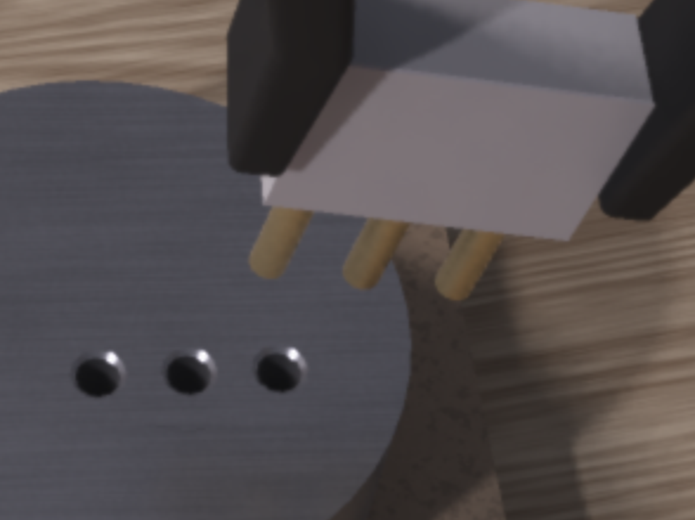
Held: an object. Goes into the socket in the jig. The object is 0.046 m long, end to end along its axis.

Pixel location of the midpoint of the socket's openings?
x=189, y=371
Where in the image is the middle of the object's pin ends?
x=360, y=274
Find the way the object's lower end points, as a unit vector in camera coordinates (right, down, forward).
[-0.19, 0.60, 0.78]
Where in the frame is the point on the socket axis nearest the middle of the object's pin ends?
x=208, y=273
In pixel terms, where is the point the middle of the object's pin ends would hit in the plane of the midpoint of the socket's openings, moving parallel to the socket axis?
x=333, y=372
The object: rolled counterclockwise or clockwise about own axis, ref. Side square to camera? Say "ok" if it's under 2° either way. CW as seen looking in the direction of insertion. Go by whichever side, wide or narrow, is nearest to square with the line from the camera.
counterclockwise
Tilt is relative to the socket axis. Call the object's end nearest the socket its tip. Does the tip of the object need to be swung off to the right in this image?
Yes.
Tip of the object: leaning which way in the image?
Left
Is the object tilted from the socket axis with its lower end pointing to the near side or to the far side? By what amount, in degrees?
2° to the near side
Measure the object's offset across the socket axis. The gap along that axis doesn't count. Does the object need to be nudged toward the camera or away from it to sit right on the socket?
Toward it
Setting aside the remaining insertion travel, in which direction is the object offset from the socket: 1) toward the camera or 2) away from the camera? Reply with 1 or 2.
2
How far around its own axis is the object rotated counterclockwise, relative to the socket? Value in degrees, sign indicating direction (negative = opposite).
-4
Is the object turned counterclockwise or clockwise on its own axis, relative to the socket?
clockwise
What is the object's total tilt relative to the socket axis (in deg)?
8
